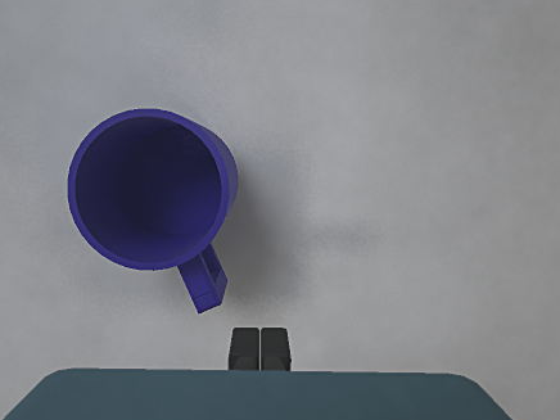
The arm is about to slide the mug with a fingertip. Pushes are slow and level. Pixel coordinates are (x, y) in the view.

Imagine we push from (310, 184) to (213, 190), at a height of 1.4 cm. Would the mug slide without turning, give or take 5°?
Yes
